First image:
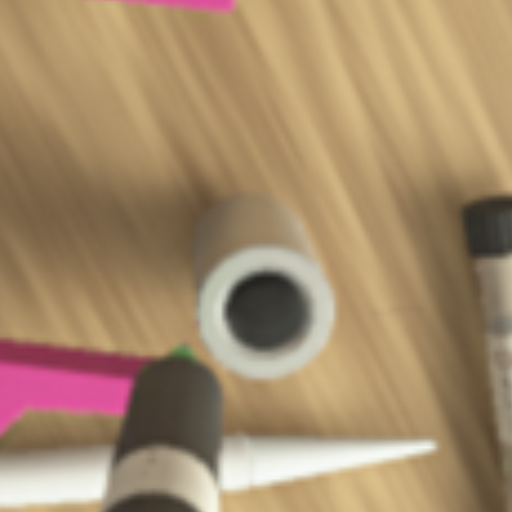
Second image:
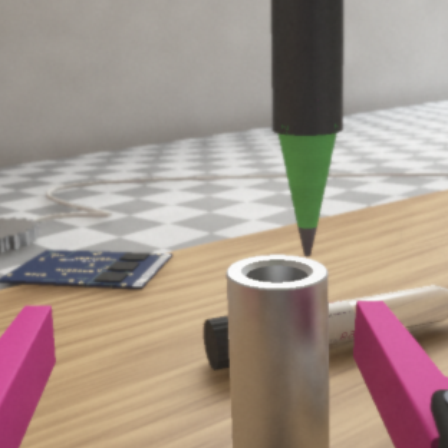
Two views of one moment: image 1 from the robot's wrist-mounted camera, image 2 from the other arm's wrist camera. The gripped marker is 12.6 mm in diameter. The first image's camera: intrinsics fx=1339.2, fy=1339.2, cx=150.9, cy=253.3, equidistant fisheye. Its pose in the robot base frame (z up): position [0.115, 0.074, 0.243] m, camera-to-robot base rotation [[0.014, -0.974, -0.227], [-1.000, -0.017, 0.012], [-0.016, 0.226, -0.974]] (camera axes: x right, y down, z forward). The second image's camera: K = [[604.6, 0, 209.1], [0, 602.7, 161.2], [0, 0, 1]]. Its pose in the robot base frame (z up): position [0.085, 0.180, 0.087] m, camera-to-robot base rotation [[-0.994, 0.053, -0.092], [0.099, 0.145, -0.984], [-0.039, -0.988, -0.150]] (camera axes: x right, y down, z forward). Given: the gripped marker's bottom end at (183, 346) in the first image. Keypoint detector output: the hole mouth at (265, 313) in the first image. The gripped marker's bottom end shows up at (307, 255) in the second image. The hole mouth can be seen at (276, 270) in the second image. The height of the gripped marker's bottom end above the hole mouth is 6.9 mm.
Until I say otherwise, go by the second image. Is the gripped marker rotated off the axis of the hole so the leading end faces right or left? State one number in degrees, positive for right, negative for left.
-1
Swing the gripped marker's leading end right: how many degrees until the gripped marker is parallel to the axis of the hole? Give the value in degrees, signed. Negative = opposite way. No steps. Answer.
1
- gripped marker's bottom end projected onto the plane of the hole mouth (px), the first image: (183, 333)
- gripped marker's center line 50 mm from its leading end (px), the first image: (164, 474)
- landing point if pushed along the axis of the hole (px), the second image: (307, 290)
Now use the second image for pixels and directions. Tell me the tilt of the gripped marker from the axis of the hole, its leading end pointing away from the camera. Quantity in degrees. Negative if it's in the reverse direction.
3
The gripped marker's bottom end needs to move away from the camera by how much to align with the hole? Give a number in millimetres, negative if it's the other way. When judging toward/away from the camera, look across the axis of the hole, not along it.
11
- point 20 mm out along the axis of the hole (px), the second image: (274, 177)
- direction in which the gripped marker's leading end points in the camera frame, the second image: [0.03, 0.98, 0.20]
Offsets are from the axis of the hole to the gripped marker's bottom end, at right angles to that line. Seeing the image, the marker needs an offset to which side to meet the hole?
The left
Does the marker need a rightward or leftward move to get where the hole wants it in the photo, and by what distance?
Leftward, 6 mm
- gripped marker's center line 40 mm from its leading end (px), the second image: (307, 40)
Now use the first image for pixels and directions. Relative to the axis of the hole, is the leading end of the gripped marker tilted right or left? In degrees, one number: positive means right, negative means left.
3
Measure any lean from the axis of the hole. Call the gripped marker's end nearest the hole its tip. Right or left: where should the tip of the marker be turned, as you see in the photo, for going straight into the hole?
left
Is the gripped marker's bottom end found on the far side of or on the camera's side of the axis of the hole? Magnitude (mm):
far side, 1 mm
